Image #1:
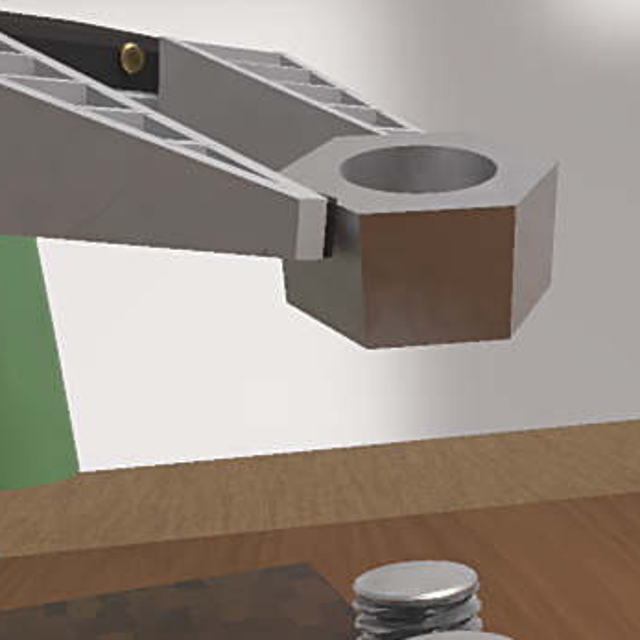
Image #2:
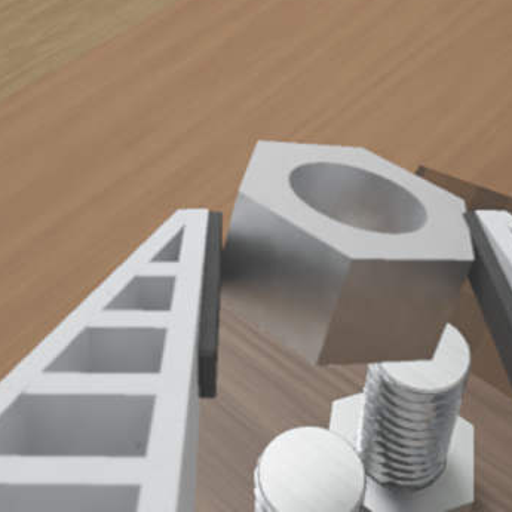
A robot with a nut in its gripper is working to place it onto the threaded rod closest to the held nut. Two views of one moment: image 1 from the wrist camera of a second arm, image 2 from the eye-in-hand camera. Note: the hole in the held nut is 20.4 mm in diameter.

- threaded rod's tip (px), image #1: (415,577)
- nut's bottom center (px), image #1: (420,295)
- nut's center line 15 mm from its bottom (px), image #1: (418,184)
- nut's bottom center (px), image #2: (325,294)
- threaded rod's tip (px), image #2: (311,473)
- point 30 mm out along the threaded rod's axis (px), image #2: (322,371)
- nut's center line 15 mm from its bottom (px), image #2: (353,208)
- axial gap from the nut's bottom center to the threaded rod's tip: 41.5 mm
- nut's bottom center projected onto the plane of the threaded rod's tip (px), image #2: (310,445)
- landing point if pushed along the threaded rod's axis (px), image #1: (441,582)

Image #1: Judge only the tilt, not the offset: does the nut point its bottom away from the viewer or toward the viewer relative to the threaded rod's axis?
away

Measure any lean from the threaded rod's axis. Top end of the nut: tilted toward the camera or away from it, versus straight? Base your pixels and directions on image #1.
Toward

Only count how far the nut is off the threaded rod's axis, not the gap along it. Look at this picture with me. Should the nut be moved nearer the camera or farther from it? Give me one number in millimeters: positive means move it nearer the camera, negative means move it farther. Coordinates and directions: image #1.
-3.7 mm

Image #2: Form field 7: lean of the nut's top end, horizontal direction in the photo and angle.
Right, 11°
